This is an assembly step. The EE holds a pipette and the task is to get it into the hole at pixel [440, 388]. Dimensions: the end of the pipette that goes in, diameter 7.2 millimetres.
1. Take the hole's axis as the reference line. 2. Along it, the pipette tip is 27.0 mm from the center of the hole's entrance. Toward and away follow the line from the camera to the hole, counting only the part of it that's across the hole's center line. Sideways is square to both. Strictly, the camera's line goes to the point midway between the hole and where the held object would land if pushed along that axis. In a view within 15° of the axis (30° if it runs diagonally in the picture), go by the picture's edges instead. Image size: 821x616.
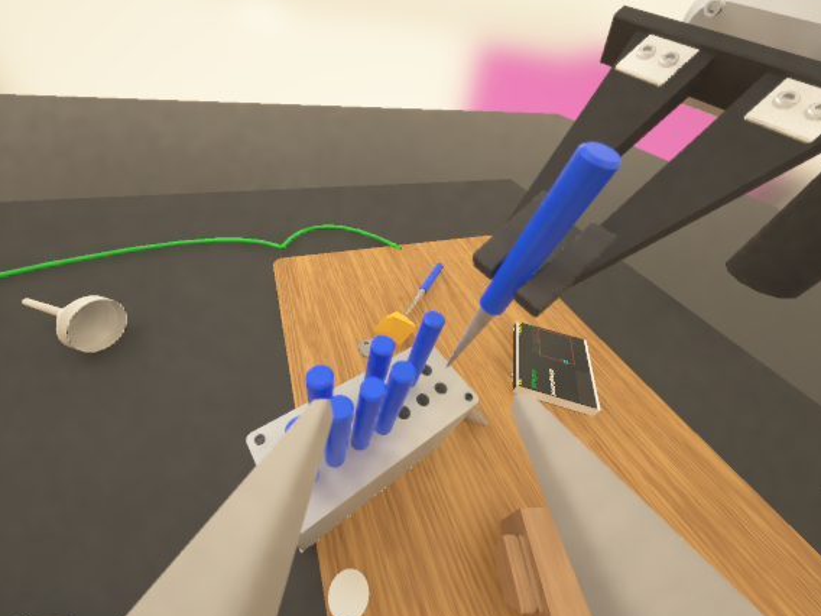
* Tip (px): [447, 366]
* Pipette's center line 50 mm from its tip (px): [486, 312]
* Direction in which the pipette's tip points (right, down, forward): [-0.16, 0.55, 0.82]
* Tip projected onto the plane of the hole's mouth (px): [433, 390]
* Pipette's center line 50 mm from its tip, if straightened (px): [484, 303]
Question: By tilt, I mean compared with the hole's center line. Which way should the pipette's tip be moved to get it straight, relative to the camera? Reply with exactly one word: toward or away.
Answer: toward
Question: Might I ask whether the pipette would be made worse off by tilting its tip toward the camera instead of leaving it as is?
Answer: No
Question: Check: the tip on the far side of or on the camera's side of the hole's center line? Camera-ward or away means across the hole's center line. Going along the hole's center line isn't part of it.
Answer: Camera's side
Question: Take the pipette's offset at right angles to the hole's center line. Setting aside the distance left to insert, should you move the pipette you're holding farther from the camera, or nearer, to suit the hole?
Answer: Farther
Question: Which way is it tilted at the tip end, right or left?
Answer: left
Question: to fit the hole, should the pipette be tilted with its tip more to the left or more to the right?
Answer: right
